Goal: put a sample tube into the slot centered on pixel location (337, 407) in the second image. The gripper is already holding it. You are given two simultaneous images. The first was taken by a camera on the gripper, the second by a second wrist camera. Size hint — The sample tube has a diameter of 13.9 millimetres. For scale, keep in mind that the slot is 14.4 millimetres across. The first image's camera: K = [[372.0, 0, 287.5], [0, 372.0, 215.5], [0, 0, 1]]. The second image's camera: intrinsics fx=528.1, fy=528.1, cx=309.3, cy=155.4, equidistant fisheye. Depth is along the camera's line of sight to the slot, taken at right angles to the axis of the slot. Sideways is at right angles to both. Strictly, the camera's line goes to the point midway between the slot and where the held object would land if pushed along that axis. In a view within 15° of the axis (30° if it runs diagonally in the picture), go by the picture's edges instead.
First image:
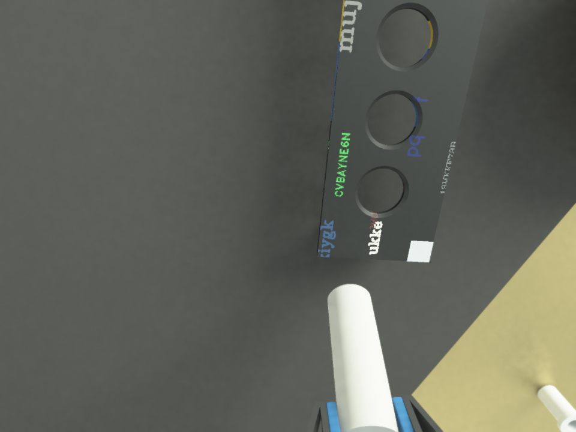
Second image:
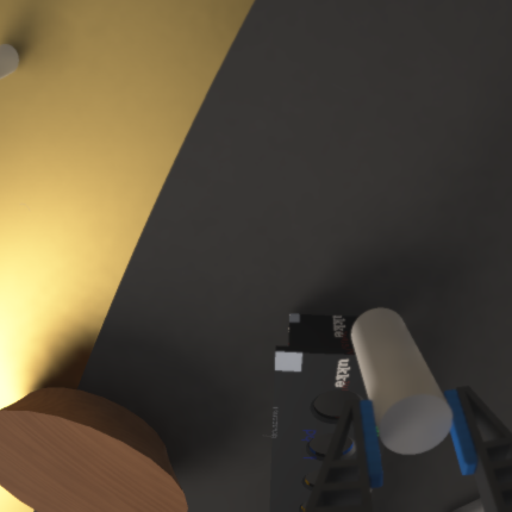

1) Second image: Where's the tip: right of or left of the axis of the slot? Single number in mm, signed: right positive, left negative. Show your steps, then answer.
Tip at (377, 331), slot at (337, 407)
Gap along the axis ≈ 3.8 mm
Pushed straight in, it lands at (376, 321)
Its miss has a component of 47.5 px right
Scale that way ≈ 3.59 px/mm
Offset = 47.5 / 3.59 = 13.2 mm
Answer: 13.2

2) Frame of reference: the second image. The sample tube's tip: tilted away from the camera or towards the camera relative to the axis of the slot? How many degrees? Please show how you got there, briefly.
If it were straight, the sample tube would be seen about 42° from end-on
It's seen about 27° from end-on
Its back end leans 42 - 27 = 15° towards the camera, so its tip points away from the camera
Answer: Away, 15 deg

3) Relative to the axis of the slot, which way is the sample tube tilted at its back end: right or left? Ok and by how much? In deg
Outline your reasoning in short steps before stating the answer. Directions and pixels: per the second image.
Tip at (377, 331)
30 mm back along its center line: (402, 390)
If it were straight, that would be at (393, 421)
The difference has a component of 10.7 px right
At about 4.81 px/mm, that's 10.7 / 4.81 = 2.2 mm
Its back end leans asin(2.2 / 30) = 4° that way, so its tip points left
Answer: Right, 4 deg

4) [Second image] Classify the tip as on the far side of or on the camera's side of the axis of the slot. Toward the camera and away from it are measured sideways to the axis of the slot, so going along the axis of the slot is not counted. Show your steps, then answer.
The second image: tip at (377, 331), slot at (337, 407)
The first image: tip at (348, 297), slot at (381, 192)
Let g be the gap along the axis, d the offset away from the second image's camera, and s the offset to the right in the second image
s ≈ 13.3 mm
In the second image it looks -18.9 mm out along the axis: 0.76 g + 0.64 d - 0.03 s = -18.9
In the first image it looks 19.1 mm out along the axis: 0.39 g - 0.75 d - 0.54 s = 19.1
Solving: g = 3.6 mm, d = -33.2 mm
Answer: Camera's side
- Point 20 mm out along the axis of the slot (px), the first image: (402, 215)
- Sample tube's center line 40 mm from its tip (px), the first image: (367, 425)
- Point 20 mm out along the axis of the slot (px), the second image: (341, 460)
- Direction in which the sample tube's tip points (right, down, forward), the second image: [-0.05, -0.10, 0.99]
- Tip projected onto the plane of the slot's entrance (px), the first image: (346, 290)
